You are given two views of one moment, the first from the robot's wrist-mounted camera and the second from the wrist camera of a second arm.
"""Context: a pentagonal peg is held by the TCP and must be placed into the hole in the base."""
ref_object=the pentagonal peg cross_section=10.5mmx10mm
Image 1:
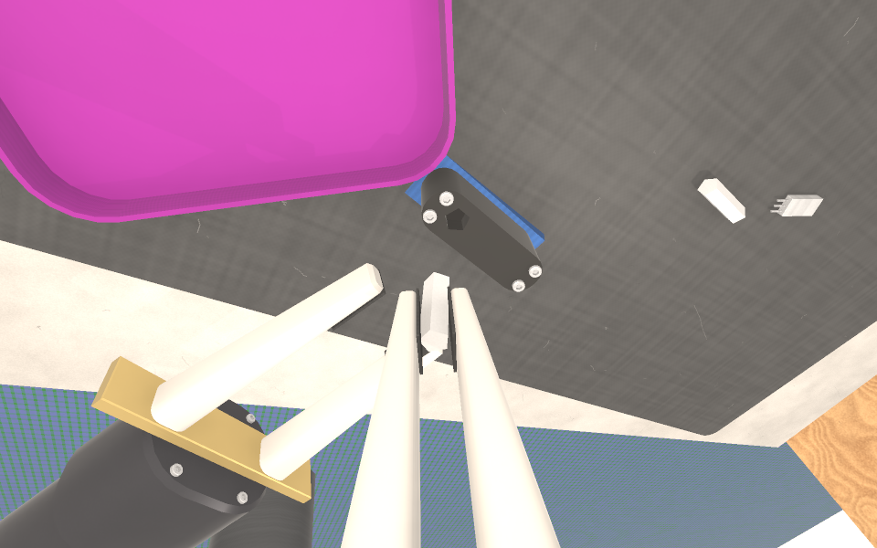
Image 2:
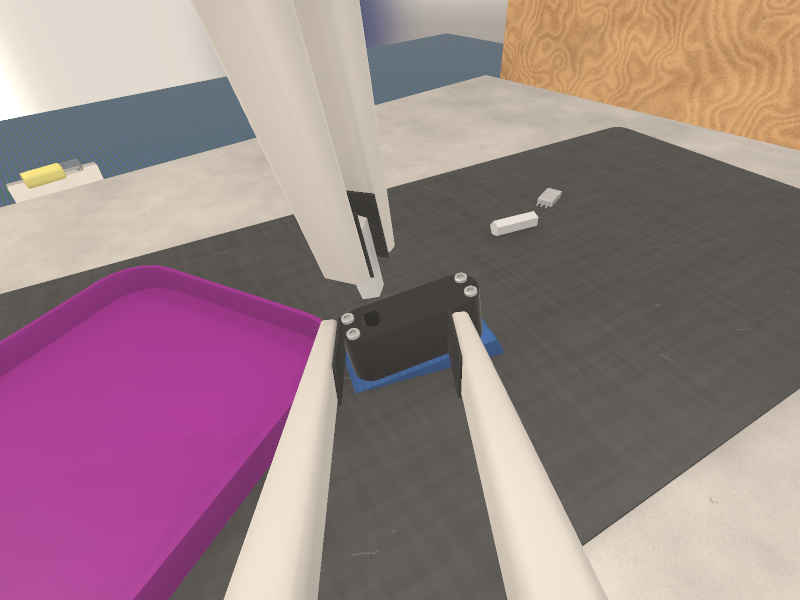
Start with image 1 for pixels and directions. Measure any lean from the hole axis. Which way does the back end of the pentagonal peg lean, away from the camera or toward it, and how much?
Away from the camera, 3 degrees.

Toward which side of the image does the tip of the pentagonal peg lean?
Right

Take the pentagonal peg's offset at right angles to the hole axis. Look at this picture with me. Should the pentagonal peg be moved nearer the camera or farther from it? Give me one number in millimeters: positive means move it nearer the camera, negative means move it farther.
+11.7 mm

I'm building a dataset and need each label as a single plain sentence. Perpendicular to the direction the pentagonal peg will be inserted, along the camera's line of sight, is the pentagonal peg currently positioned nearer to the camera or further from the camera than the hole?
It is positioned further from the camera.

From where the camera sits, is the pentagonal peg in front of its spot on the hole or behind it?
behind

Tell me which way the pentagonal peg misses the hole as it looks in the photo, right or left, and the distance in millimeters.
Left, 11.3 millimeters

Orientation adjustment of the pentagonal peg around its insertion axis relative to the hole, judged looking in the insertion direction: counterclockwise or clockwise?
clockwise

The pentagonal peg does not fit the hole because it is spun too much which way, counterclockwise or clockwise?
counterclockwise
